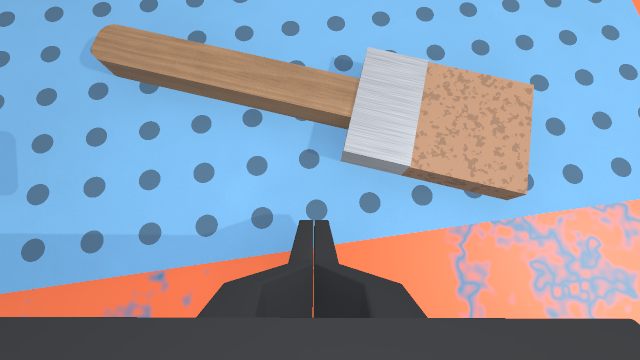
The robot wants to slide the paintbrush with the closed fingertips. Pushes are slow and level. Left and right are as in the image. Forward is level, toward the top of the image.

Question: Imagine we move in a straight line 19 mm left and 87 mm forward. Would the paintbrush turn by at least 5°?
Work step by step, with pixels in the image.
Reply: The push goes from [313, 246] to [271, 44].
In the image, it goes mostly up.
The center of mass is at [351, 104].
The push's line passes left of the center of mass.
Pushing up, left of the center of mass, turns it clockwise.
Answer: Yes
